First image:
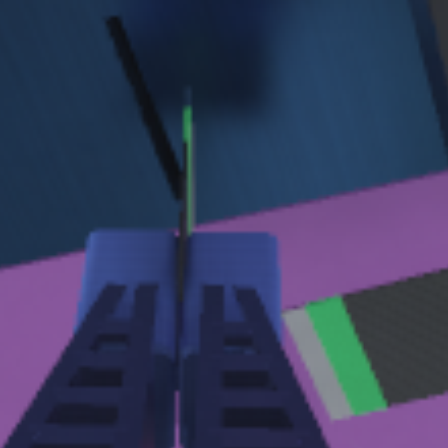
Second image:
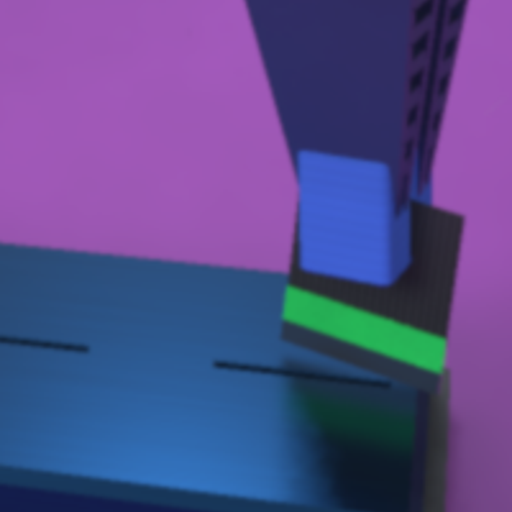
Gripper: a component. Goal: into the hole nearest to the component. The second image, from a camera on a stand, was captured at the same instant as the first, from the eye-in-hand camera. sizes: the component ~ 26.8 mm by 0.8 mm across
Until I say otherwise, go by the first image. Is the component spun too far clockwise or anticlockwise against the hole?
clockwise
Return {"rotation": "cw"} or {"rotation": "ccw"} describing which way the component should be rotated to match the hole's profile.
{"rotation": "ccw"}
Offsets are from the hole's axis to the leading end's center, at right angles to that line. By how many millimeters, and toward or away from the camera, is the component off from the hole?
7.2 mm away from the camera.
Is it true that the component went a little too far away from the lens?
Yes
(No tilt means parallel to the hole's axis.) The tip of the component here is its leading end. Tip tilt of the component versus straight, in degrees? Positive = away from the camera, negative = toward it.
-4°
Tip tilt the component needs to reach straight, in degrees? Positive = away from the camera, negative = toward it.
+4°
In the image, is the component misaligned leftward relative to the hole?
No
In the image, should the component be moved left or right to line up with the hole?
Left
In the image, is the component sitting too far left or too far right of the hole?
Right
